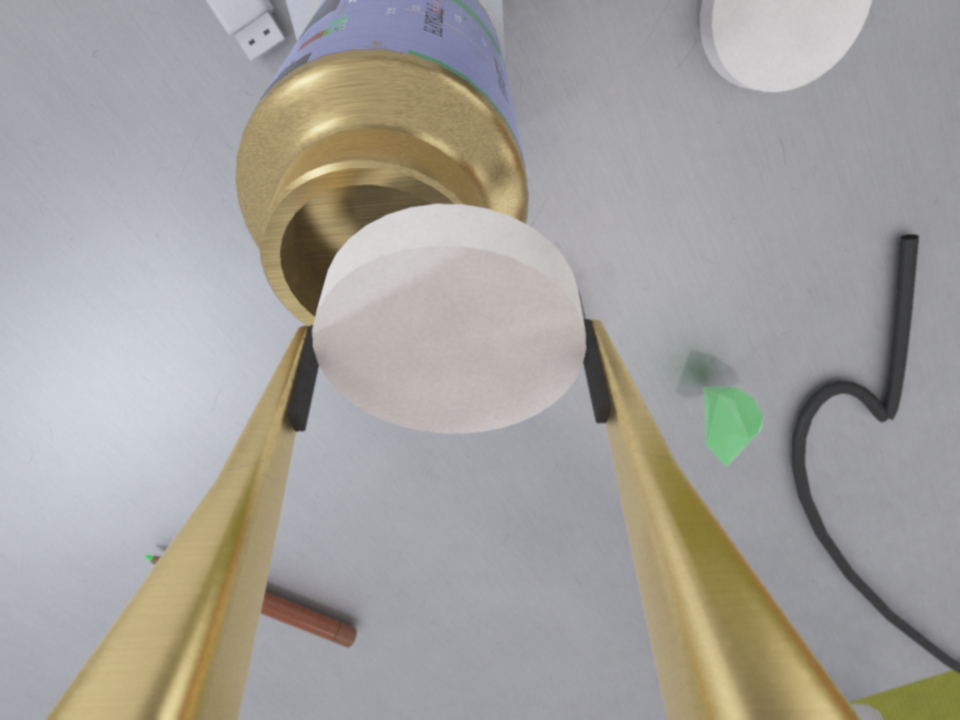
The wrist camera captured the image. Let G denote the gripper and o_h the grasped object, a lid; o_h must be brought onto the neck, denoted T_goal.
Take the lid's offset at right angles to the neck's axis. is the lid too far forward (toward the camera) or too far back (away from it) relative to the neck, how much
too far back, 5 mm

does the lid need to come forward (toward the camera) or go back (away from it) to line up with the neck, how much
forward, 5 mm

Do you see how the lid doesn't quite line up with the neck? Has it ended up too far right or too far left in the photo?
It's ended up too far right.

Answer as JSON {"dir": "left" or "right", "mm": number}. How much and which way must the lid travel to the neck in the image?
{"dir": "left", "mm": 16}

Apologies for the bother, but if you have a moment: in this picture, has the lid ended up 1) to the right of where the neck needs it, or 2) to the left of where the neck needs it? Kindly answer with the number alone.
1

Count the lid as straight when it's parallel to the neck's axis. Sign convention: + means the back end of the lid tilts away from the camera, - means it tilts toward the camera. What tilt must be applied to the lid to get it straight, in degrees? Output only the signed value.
-4

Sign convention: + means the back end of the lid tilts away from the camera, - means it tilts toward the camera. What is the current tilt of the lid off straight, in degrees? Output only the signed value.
+4

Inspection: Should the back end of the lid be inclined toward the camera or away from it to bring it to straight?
The back end should be inclined 4° toward the camera.

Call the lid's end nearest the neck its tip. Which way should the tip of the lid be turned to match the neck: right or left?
Left

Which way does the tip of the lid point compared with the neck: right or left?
Right

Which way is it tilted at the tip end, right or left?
right
